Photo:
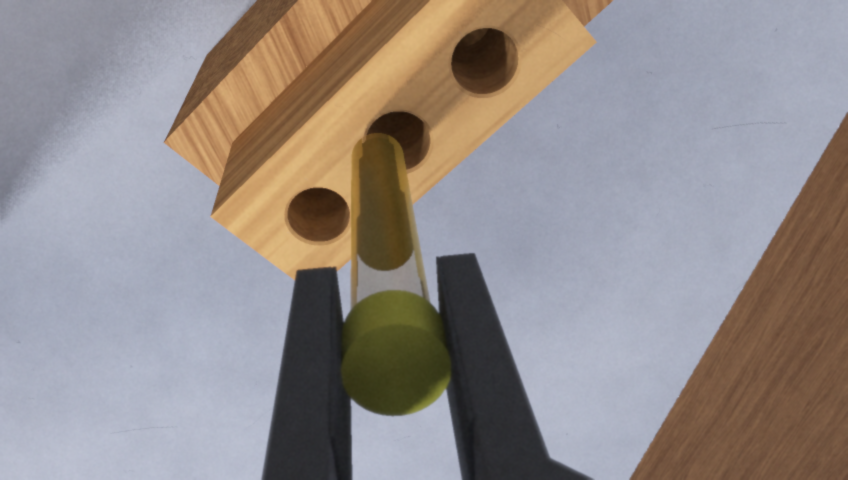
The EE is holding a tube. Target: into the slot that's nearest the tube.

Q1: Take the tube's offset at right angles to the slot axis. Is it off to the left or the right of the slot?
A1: left
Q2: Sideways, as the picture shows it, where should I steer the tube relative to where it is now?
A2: Further right
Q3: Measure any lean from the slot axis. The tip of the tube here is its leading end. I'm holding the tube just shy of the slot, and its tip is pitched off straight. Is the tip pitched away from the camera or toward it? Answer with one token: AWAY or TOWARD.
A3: AWAY
